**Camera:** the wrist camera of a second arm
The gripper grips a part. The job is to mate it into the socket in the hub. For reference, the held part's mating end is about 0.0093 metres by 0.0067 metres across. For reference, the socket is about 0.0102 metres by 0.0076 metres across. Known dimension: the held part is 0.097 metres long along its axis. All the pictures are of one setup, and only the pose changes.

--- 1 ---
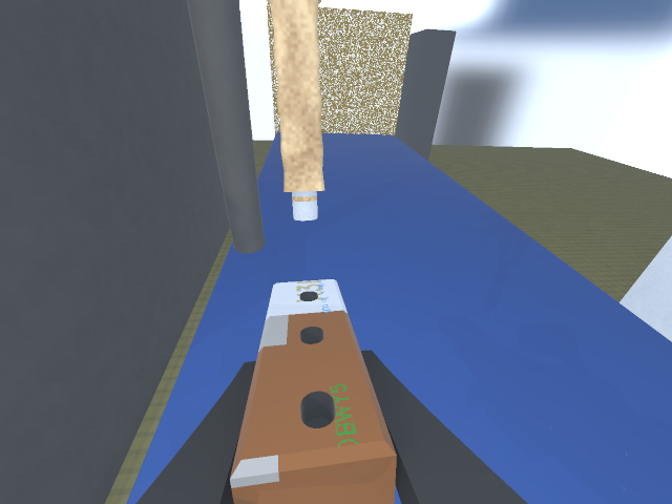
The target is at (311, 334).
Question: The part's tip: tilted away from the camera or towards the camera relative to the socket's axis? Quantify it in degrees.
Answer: 0°
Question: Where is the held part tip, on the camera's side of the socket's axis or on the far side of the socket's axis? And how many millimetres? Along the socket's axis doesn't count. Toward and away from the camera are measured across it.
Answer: 0.0 mm

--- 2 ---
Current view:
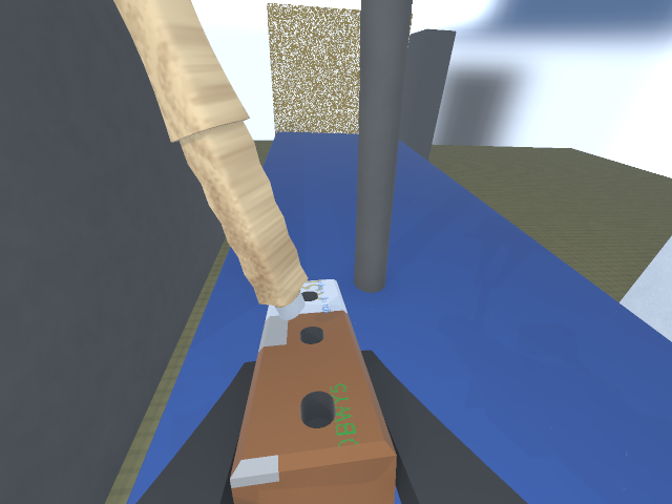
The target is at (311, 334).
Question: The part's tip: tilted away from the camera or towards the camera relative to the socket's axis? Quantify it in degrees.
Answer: 9° away

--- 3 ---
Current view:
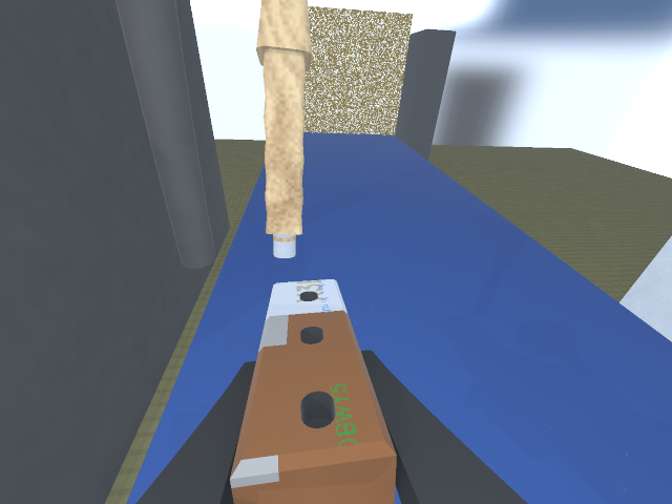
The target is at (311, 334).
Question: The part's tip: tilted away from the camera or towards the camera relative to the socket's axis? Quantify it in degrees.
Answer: 0°
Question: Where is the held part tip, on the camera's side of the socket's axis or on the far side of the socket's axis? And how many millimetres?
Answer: 6.7 mm to the far side

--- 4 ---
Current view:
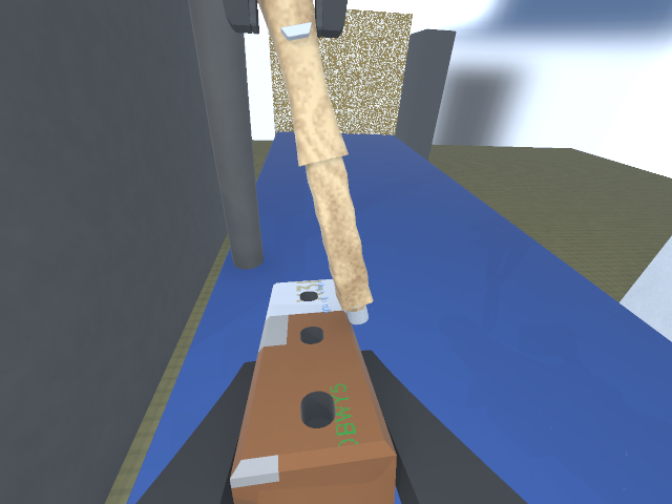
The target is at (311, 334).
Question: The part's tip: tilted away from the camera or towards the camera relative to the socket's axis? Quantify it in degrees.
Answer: 1° away
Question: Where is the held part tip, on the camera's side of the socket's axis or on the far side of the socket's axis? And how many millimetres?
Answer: 8.7 mm to the far side

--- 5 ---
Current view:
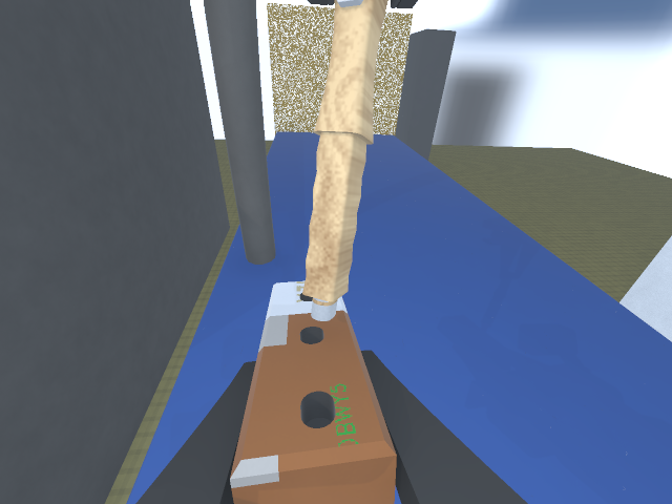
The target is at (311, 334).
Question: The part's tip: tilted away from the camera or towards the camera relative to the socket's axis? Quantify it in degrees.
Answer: 3° towards
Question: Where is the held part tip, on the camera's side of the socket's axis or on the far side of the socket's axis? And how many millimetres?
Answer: 0.9 mm to the far side

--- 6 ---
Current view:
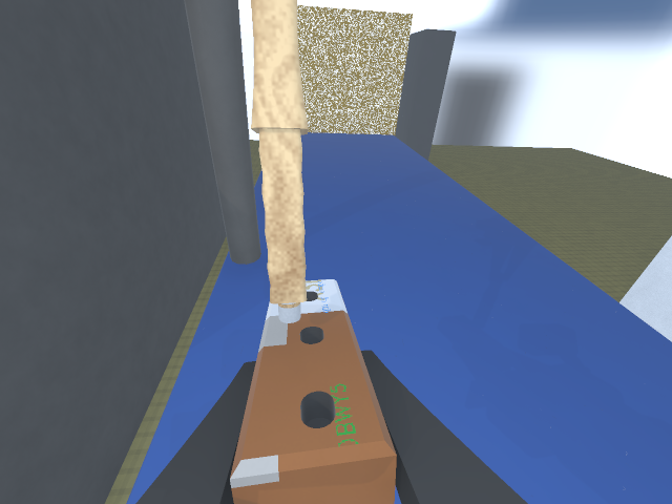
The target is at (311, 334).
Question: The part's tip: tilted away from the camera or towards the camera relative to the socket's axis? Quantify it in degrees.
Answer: 1° away
